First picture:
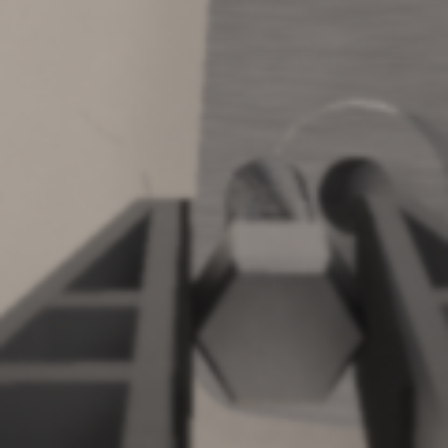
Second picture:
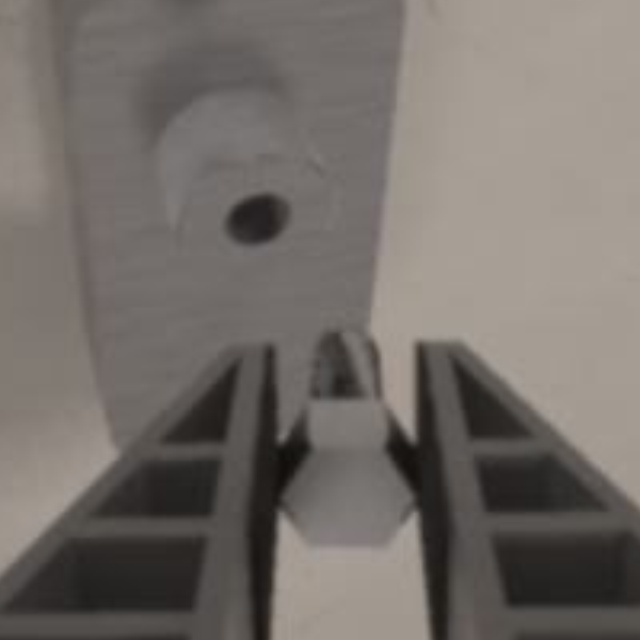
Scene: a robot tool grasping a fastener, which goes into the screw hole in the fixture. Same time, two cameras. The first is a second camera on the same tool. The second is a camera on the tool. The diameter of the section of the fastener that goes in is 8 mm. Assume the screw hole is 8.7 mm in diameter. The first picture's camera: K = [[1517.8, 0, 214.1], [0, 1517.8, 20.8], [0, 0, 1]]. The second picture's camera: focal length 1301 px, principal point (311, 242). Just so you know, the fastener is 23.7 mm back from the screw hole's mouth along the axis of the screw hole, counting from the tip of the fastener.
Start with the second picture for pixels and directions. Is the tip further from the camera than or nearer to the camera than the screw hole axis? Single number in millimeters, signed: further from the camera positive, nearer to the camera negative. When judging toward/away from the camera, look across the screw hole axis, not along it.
1.1
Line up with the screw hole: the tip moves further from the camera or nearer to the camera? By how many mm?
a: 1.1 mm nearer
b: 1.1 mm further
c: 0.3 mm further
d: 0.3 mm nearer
a
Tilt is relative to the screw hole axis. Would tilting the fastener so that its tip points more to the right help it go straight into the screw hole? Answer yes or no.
no
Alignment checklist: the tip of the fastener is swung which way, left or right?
right
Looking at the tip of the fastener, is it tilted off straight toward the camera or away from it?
Away
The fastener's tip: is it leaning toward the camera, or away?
away
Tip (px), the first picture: (266, 193)
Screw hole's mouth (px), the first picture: (356, 195)
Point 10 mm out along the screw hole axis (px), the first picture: (336, 195)
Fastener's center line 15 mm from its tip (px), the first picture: (272, 260)
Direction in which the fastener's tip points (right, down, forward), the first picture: [0.00, -0.27, 0.96]
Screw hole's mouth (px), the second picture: (258, 220)
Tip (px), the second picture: (345, 354)
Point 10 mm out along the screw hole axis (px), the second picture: (279, 276)
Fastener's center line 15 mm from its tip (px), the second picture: (346, 422)
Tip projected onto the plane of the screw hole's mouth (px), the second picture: (287, 215)
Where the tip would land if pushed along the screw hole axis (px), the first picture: (322, 193)
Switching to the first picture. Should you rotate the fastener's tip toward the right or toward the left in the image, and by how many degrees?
Toward the right, 15.8°
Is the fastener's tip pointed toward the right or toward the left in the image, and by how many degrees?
Toward the left, 15.8°
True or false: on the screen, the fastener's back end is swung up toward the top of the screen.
False
